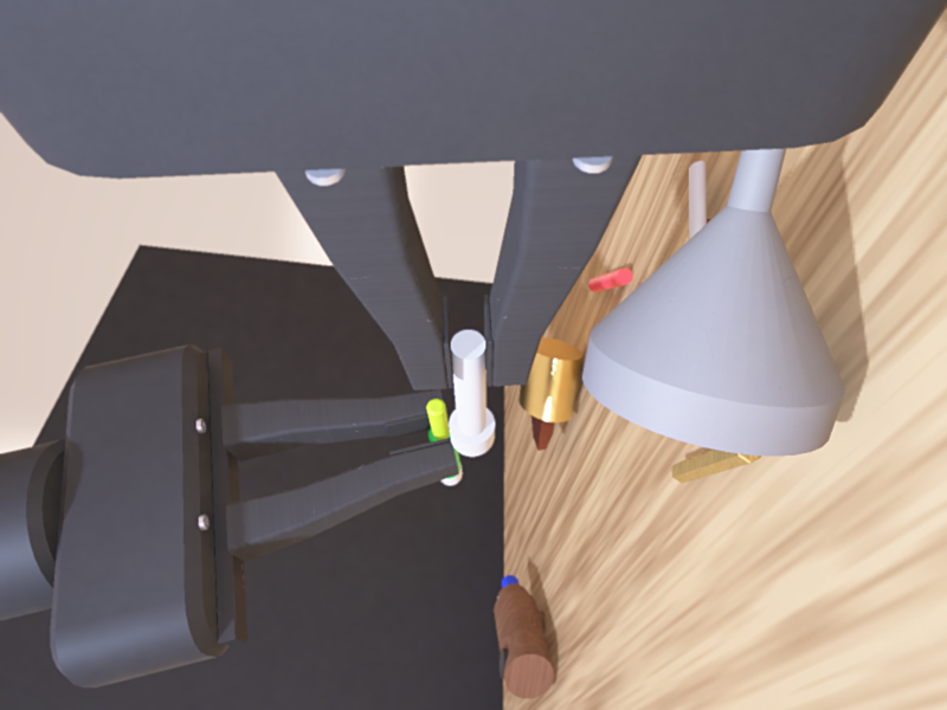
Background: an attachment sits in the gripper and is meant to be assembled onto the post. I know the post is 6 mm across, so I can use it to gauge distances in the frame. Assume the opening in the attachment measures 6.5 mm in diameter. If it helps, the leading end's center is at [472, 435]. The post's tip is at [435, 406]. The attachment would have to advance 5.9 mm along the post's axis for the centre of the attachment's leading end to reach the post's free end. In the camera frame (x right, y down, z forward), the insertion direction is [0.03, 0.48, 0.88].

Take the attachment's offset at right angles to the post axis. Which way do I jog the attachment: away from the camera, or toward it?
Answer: away

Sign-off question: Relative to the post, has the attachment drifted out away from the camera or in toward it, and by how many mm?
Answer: In toward the camera, 14.6 mm

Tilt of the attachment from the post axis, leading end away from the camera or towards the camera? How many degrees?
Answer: 2.5° towards

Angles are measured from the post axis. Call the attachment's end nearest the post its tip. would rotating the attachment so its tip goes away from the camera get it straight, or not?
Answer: yes

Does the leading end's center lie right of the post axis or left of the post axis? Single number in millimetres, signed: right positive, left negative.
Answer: 10.1

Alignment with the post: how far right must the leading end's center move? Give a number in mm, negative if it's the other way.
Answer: -10.1
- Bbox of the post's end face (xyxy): [429, 400, 442, 412]
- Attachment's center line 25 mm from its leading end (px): [470, 400]
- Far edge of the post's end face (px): [434, 400]
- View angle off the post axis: 23.8°
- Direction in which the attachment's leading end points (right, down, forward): [0.01, 0.52, 0.85]
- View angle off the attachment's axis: 23.2°
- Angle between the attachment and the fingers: 2.0°
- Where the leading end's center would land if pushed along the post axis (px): [473, 442]
